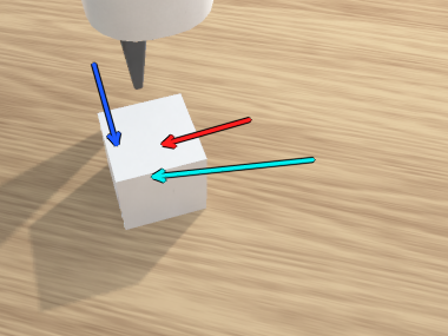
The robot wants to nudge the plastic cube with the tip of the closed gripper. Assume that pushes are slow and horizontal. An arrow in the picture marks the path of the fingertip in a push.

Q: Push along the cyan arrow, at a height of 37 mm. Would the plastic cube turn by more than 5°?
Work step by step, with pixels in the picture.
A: The push goes from (312, 159) to (153, 176).
In the picture, it goes mostly left.
The center of mass is at (153, 161). Projected to the push's height, it's at (150, 141).
The push's line passes below the center of mass.
Pushing left, below the center of mass, turns it clockwise.
Answer: Yes.
